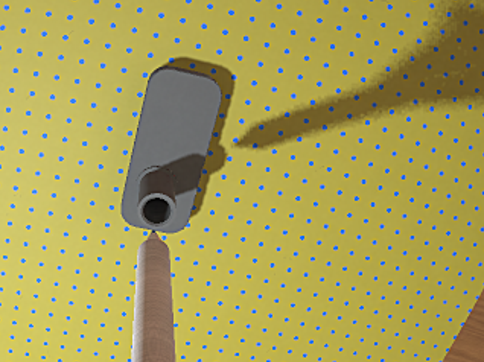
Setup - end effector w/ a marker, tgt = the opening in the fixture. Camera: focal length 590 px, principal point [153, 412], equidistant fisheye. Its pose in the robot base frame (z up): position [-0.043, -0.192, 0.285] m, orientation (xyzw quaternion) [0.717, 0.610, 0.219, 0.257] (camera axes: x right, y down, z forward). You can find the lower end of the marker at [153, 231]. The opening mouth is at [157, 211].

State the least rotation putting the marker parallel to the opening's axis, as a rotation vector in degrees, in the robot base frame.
[0, 0, 0]
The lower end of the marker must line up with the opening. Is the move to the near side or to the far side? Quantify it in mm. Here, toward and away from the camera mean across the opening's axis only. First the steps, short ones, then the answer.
Leading end at [153, 231], opening at [157, 211]
Gap along the axis ≈ 27.1 mm
Pushed straight in, it lands at [153, 210]
Its miss has a component of 0.7 px to the near side
Scale that way ≈ 1.92 px/mm
Offset = 0.7 / 1.92 = 0.4 mm
Answer: Far side, 0.4 mm
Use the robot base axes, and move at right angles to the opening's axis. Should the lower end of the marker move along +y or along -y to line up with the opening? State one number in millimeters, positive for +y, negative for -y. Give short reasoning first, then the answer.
Move right ≈ 1.7 mm, along [0.15, 0.99, 0.00]
Move to the far side ≈ 0.3 mm, along [0.99, -0.15, 0.00]
y: 1.7 × 0.99 + 0.3 × -0.15 = 1.6 mm
Answer: 1.6
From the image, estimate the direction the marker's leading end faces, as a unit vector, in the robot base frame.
[0.00, 0.00, -1.00]
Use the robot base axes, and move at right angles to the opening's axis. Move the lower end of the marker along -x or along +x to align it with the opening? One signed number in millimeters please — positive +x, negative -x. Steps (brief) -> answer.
Move right ≈ 1.7 mm, along [0.15, 0.99, 0.00]
Move to the far side ≈ 0.3 mm, along [0.99, -0.15, 0.00]
x: 1.7 × 0.15 + 0.3 × 0.99 = 0.6 mm
Answer: 0.6
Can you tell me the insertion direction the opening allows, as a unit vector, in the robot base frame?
[0.00, 0.00, -1.00]
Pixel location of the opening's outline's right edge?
[171, 211]
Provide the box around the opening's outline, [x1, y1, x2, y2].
[143, 198, 170, 224]
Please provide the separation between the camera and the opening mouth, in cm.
28.9 cm
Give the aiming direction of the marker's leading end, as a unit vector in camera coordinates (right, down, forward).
[0.00, -0.64, 0.77]
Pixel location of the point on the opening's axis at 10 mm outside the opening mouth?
[157, 218]
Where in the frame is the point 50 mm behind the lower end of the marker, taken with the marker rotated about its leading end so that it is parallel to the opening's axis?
[153, 281]
